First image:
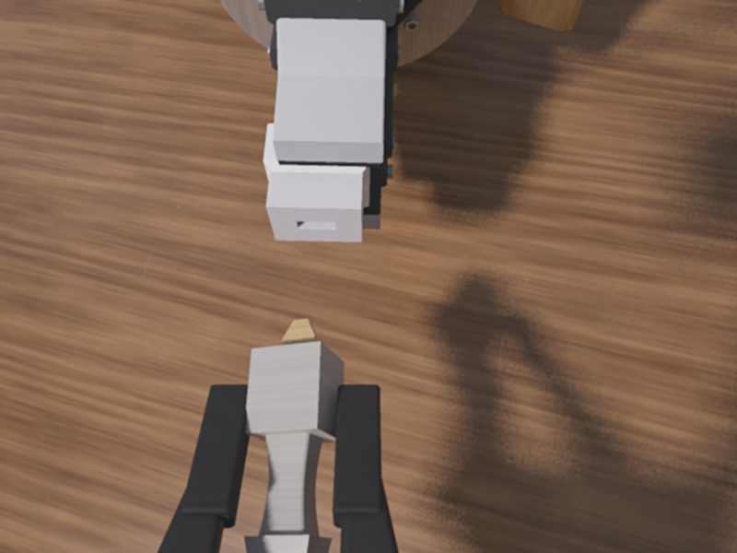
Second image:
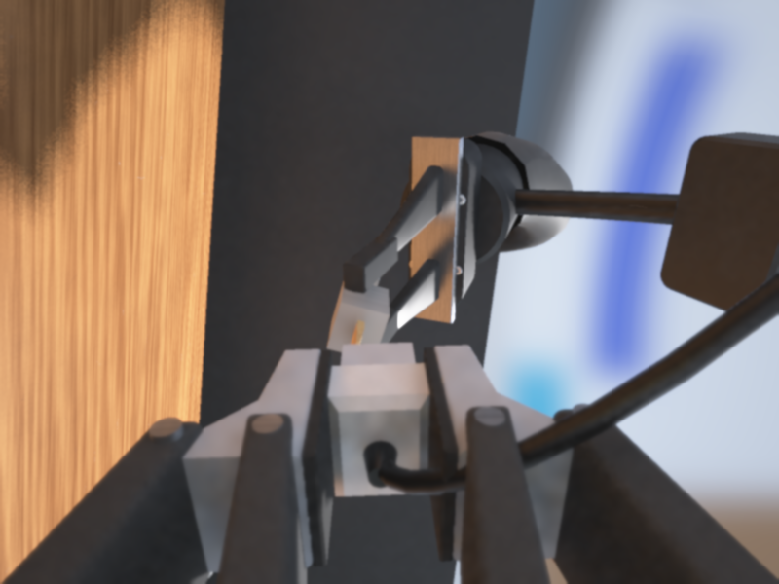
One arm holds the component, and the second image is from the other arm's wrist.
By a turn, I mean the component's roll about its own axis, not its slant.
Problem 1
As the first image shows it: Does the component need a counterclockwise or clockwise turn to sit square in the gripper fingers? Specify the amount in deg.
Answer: 18 degrees clockwise
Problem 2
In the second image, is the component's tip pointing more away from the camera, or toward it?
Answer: Toward
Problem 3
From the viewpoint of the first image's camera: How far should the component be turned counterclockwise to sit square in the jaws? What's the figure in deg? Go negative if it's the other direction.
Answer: -18
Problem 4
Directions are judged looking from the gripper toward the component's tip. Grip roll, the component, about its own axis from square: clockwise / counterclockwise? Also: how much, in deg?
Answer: 18 degrees counterclockwise
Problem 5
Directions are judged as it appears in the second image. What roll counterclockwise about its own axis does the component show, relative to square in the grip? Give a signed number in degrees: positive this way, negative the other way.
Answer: -18
